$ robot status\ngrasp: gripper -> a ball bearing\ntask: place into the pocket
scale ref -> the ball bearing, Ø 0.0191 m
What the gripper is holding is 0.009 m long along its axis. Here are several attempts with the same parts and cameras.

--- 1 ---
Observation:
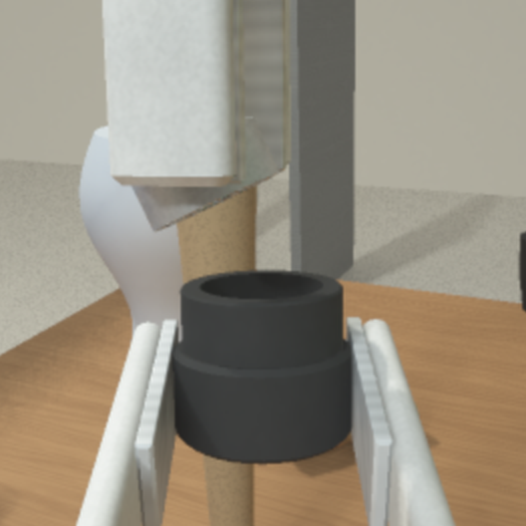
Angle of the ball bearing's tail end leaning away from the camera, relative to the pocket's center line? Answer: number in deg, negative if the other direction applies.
7
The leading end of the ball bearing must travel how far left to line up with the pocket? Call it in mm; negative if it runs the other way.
-6
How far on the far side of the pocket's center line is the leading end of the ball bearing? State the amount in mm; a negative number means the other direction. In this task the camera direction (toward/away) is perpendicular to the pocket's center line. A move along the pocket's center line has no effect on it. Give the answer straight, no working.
-14
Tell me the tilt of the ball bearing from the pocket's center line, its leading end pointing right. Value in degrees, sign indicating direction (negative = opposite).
24

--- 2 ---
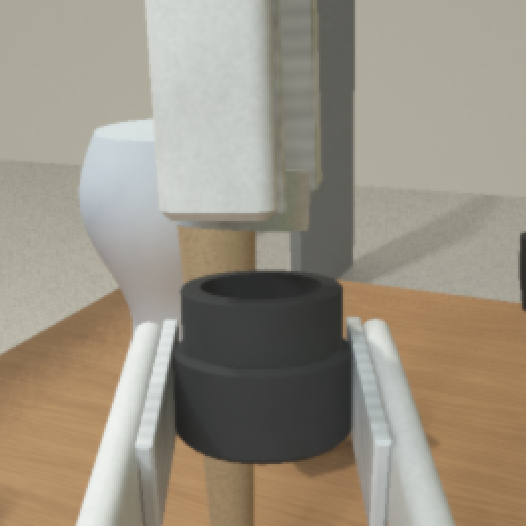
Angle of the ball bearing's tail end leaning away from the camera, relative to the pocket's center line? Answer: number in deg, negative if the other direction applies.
4
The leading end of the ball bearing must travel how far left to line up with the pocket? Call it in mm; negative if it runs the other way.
-3
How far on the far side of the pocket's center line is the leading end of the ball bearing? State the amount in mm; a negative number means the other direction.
-9
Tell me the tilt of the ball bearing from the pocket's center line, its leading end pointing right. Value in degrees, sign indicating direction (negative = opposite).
-3

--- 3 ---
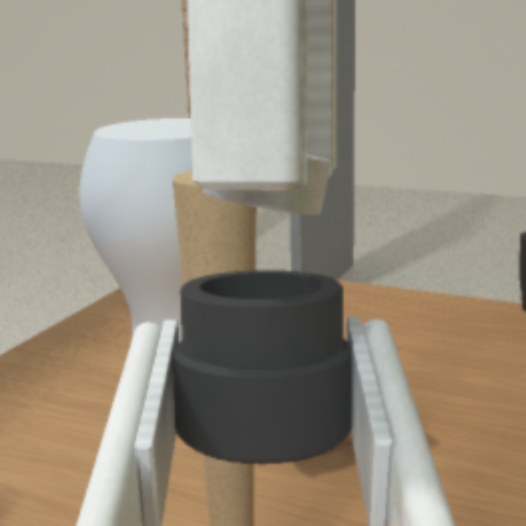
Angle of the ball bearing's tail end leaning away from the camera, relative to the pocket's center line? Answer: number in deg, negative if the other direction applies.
0
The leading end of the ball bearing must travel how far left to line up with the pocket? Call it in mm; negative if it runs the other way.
0
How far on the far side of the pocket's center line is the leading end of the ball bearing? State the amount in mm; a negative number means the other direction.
2
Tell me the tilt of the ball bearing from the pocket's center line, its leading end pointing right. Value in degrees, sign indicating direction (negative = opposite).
-12

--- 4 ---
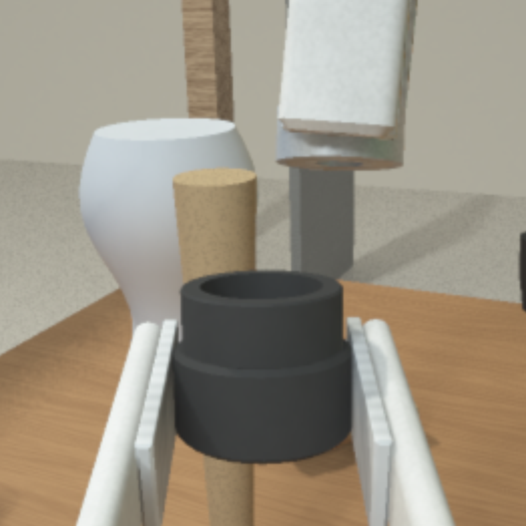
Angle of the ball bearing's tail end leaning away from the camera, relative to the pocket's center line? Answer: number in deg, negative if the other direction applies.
10
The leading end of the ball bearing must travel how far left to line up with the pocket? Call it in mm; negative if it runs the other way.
12
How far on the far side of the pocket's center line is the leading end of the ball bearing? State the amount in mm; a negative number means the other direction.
-3
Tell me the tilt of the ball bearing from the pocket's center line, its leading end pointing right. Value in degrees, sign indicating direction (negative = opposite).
-2

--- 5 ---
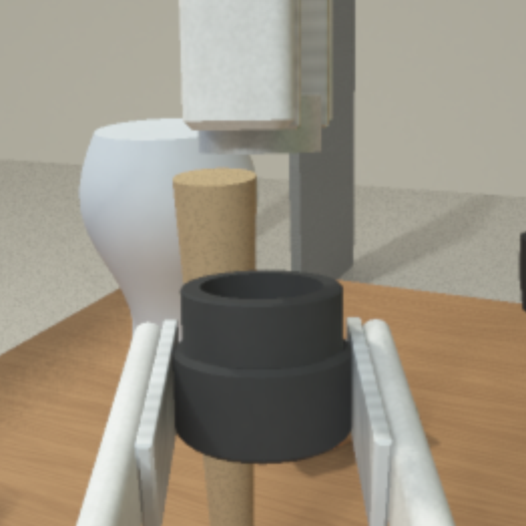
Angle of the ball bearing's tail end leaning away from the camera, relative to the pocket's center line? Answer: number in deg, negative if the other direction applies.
0
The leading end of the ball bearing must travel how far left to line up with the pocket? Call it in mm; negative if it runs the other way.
0
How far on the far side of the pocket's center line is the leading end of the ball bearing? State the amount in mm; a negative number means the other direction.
0
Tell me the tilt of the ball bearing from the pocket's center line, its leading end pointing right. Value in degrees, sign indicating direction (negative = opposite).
0

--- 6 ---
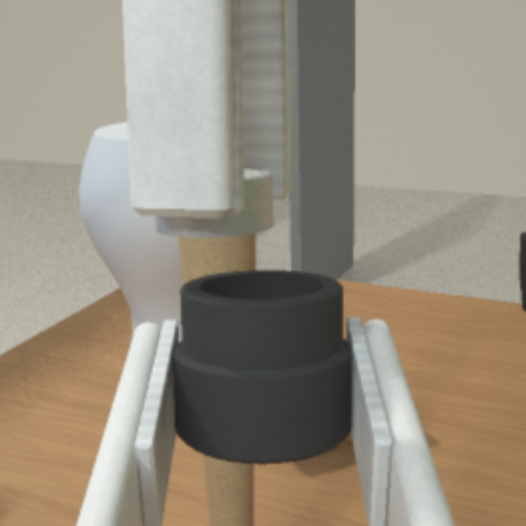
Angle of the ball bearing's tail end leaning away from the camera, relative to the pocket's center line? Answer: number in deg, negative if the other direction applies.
-3
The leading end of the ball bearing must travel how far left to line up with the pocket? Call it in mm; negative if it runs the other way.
-7
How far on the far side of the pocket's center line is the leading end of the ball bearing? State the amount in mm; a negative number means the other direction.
4
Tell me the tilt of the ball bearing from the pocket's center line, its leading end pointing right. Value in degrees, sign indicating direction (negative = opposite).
1
